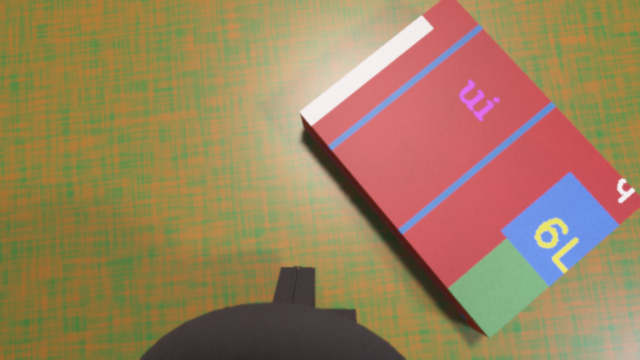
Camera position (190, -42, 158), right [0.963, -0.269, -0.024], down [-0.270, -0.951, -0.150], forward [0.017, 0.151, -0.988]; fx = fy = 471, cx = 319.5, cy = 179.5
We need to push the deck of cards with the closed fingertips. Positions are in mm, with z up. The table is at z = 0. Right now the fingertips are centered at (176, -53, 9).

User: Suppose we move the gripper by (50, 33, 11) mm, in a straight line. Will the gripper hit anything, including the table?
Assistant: Yes.

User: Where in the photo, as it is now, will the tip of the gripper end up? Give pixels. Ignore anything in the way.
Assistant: (429, 146)
